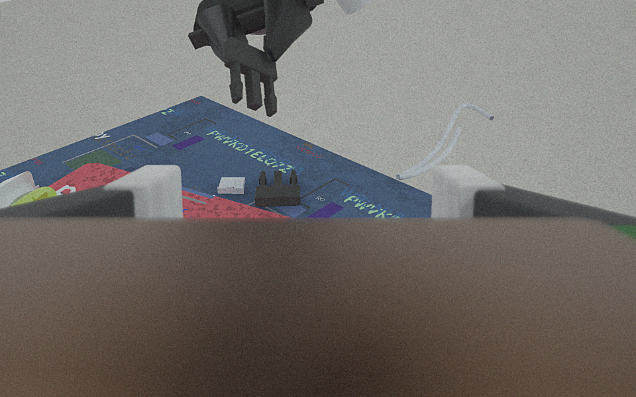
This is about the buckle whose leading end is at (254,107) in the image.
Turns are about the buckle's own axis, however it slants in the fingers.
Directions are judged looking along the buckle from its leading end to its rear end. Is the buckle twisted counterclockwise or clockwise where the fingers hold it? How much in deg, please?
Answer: 31 degrees counterclockwise
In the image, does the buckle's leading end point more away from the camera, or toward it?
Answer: Toward
